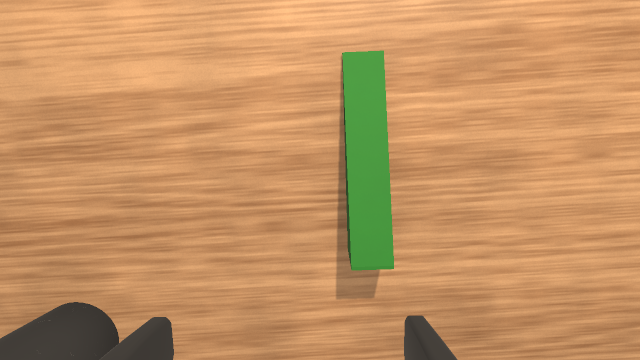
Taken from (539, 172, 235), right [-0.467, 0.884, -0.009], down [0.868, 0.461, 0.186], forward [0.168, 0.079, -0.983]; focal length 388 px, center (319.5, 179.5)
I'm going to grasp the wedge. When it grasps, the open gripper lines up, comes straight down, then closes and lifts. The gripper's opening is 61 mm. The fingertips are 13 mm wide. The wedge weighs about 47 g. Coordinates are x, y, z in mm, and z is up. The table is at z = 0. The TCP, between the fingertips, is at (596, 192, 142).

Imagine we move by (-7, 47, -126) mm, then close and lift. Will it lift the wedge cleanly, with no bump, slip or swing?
Yes.
